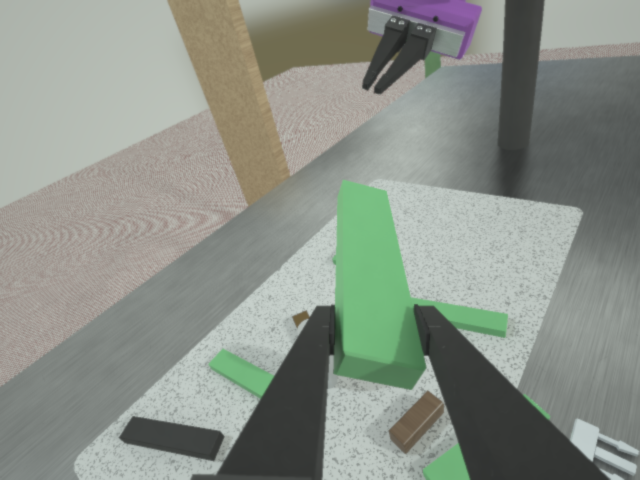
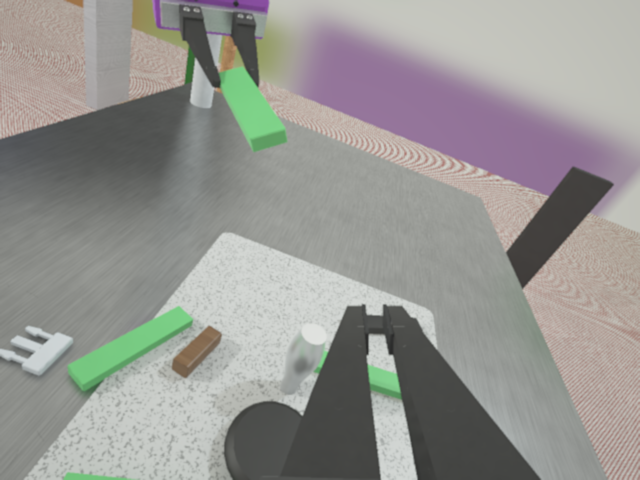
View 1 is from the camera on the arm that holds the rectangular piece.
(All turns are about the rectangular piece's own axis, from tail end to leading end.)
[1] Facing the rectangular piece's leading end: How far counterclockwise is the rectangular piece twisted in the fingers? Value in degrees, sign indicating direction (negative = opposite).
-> 17

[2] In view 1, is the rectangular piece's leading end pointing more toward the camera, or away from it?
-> away

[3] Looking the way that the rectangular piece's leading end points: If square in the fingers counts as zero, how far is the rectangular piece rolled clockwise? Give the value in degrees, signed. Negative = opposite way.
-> 17

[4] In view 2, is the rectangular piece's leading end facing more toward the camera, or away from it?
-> toward

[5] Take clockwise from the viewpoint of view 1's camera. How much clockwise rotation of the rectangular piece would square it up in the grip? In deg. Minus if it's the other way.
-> -17
